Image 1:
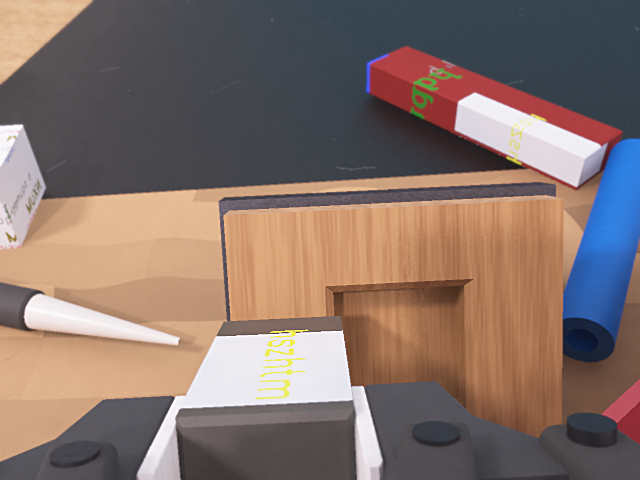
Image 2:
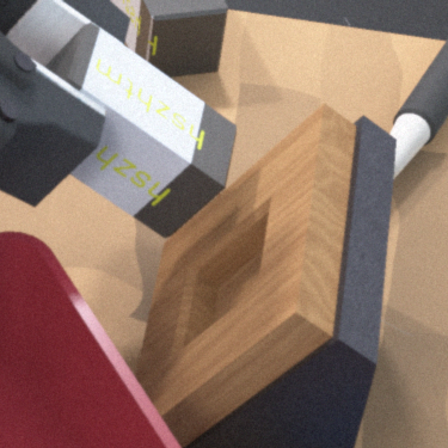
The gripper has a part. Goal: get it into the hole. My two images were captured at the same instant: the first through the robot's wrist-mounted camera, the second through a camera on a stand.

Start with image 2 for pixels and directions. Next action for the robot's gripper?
Shift the part 14.3 mm down in the image and 16.9 mm closer to the camera. Then push it straight in.

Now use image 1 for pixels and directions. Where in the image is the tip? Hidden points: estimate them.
(285, 372)

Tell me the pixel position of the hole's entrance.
(401, 354)

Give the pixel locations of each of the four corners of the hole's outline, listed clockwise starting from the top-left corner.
(333, 294), (466, 287), (467, 413), (339, 420)

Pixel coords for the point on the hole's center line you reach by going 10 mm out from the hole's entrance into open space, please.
(410, 372)

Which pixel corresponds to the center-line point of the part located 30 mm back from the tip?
(275, 453)

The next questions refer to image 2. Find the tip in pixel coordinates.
(204, 184)

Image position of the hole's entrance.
(221, 277)

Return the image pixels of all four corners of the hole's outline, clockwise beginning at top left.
(191, 267), (266, 205), (252, 287), (175, 349)

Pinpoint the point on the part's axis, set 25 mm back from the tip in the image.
(112, 120)

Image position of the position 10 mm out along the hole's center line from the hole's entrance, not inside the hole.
(183, 252)

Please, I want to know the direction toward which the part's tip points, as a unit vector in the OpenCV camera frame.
[0.80, 0.51, 0.30]

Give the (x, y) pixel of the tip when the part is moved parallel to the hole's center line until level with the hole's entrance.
(235, 206)

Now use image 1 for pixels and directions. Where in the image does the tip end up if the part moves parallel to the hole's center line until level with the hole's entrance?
(287, 356)
